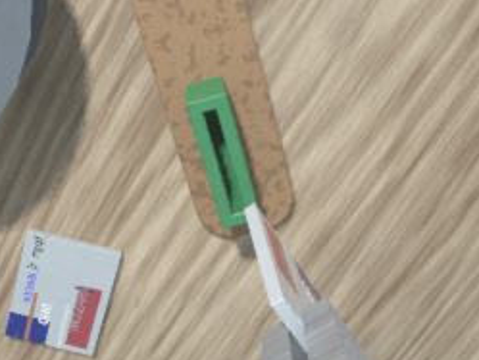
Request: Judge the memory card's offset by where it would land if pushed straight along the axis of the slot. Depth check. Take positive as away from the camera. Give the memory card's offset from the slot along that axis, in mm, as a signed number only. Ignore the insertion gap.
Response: +3.6

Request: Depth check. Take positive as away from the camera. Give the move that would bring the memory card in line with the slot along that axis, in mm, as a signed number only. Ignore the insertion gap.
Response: -3.6

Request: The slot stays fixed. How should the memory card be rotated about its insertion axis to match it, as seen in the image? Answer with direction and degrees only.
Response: clockwise 19 degrees

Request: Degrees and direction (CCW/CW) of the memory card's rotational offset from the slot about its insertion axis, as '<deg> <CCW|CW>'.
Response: 19 CCW

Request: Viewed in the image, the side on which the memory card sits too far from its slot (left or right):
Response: Right

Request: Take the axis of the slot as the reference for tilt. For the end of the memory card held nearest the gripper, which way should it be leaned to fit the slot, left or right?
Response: left
